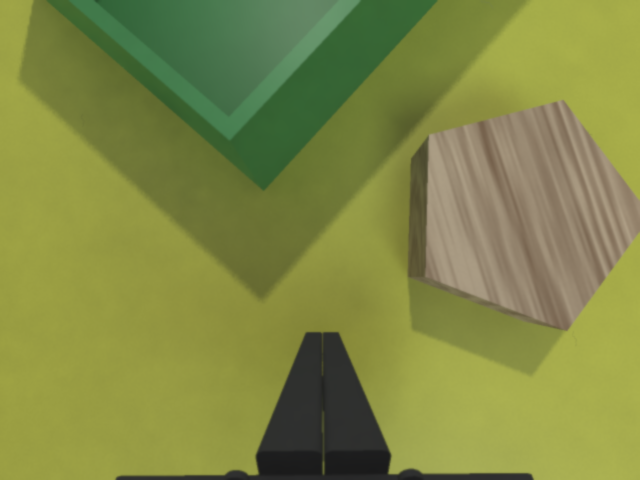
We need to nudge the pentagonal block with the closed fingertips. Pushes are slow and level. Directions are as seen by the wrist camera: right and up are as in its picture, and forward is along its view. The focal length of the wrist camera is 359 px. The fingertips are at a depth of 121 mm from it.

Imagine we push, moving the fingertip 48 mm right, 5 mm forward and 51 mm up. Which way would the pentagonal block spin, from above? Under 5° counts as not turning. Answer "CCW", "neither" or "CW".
CW

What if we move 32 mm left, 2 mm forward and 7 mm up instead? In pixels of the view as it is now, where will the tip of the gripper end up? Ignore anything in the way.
(229, 313)
